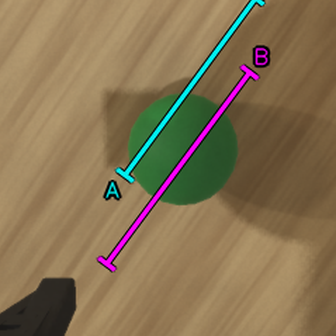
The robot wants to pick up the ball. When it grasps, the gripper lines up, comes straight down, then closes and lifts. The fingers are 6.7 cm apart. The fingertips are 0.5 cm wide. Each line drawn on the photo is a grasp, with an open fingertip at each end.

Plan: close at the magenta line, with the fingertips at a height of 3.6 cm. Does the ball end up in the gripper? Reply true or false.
false
